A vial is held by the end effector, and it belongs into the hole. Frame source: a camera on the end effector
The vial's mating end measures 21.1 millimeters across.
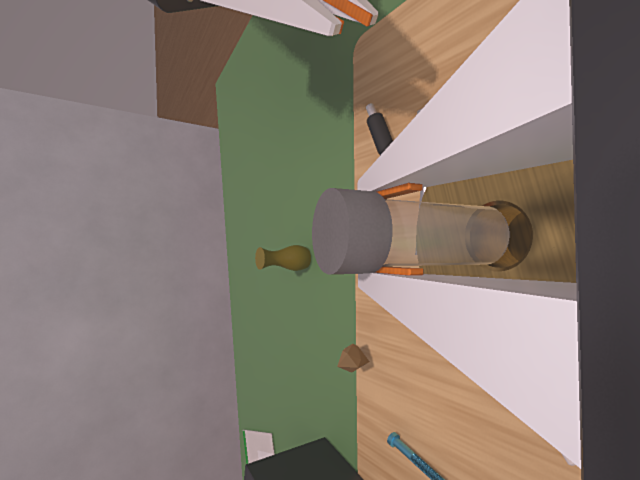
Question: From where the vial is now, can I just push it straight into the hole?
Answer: No. Swing the vial's tail end 10° towards the camera, pivoting on its tip. Then push it straight in.

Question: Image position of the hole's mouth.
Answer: [496, 236]

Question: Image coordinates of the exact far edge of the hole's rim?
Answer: [467, 234]

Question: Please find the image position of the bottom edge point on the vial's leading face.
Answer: [484, 261]

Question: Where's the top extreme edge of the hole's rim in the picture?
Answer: [497, 204]

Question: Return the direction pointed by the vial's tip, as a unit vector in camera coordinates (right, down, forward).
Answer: [0.91, 0.02, 0.41]

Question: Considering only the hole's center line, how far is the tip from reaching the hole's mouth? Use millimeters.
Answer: 7.0 mm

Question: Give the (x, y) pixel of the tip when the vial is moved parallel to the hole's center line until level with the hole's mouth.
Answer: [496, 236]

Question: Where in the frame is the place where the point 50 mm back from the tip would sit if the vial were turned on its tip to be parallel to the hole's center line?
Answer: [385, 231]

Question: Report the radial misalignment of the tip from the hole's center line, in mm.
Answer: 0.2 mm
